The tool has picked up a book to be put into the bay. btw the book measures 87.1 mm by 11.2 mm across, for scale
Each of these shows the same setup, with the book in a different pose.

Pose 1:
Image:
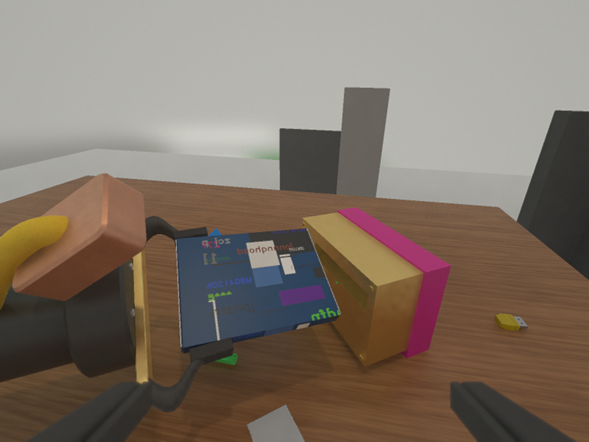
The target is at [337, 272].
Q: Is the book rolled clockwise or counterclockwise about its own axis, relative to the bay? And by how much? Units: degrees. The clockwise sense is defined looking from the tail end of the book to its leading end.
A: 26° clockwise

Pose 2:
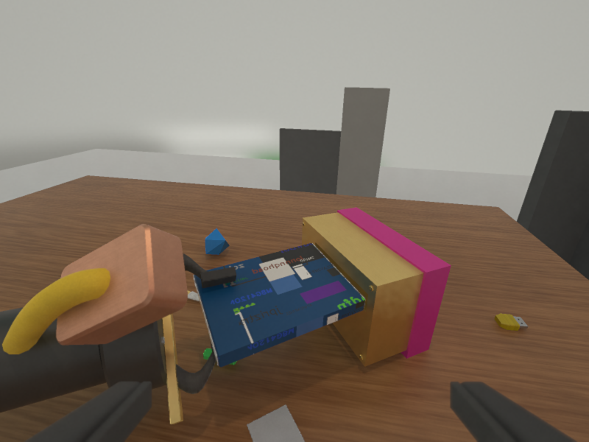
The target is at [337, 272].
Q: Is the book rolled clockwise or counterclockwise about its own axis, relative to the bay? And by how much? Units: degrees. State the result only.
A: 5° clockwise

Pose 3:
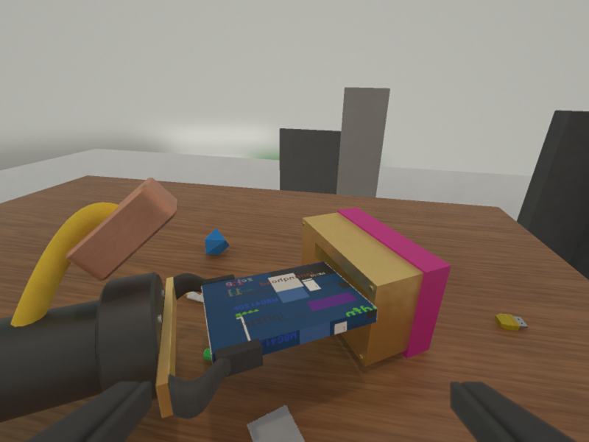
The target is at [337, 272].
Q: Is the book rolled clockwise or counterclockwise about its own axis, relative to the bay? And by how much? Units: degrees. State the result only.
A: 8° counterclockwise

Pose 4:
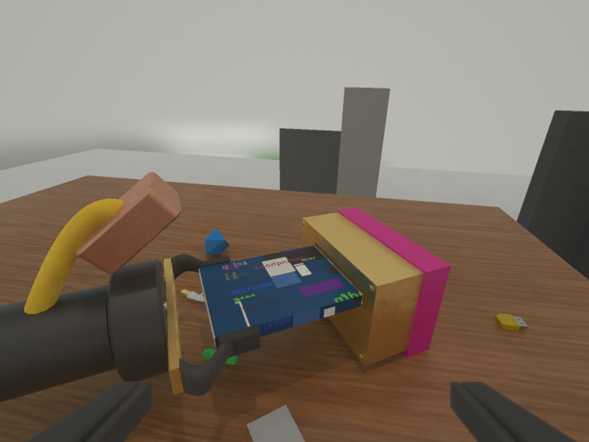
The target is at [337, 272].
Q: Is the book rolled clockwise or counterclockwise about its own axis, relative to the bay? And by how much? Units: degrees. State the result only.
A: 0°

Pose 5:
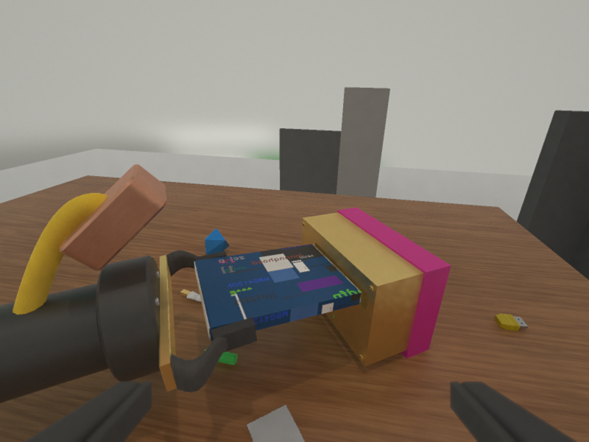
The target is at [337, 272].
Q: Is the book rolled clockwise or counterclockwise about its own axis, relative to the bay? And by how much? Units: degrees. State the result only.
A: 1° counterclockwise

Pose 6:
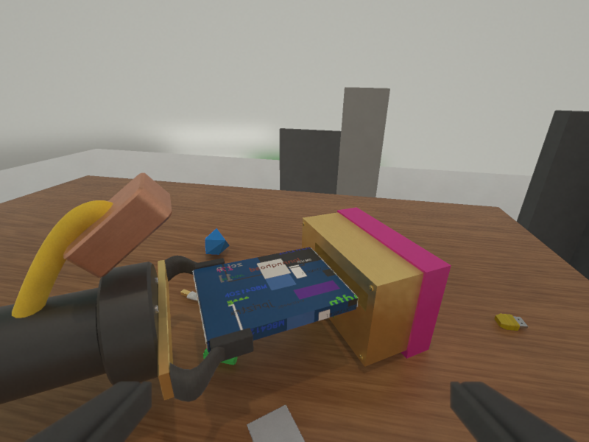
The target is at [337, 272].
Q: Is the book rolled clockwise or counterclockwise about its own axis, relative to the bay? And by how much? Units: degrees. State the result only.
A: 0°

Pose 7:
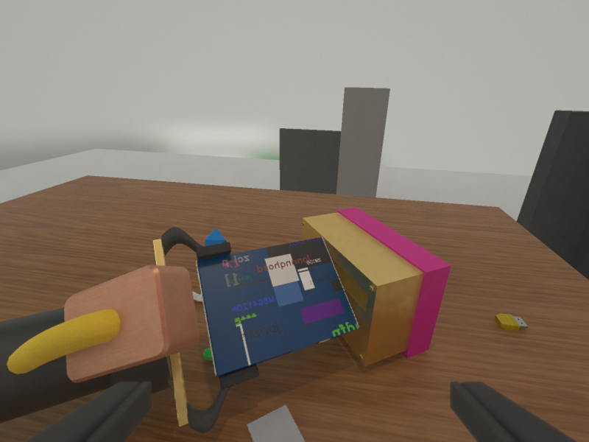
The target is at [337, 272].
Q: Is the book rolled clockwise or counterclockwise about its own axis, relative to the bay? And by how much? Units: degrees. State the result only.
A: 34° clockwise

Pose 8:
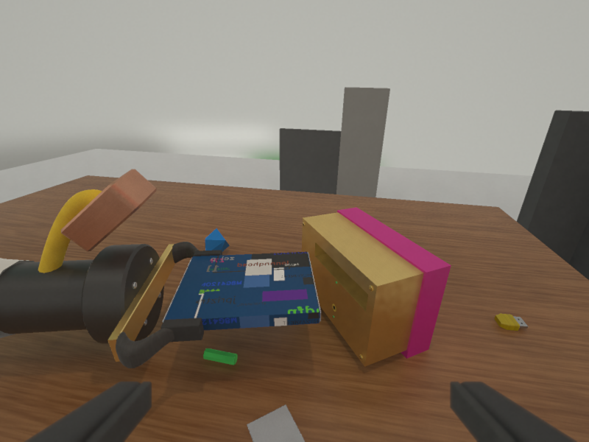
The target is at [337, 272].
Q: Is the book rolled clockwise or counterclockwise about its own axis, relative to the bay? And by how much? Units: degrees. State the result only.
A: 1° clockwise
